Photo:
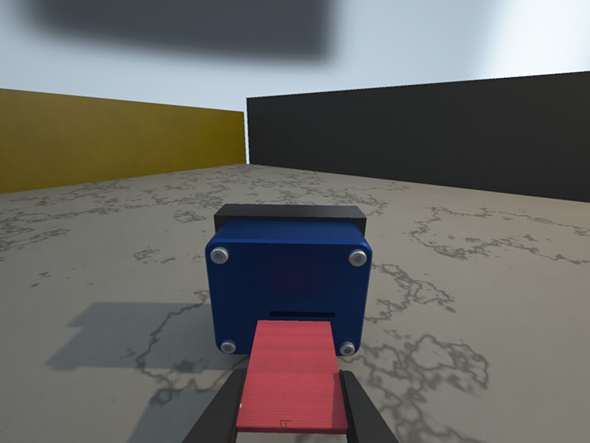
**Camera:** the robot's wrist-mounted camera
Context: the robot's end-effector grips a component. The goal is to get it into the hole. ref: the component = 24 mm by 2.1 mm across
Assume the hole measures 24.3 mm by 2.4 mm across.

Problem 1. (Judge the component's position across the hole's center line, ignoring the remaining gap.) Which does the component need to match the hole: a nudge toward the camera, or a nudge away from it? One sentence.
It needs a nudge away from the camera.
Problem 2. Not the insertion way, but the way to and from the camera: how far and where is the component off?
3.1 mm too close to the camera
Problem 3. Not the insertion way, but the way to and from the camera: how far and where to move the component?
3.1 mm farther from the camera
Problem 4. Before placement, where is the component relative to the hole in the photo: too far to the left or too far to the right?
It's too far to the left.
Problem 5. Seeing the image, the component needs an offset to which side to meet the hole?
The right
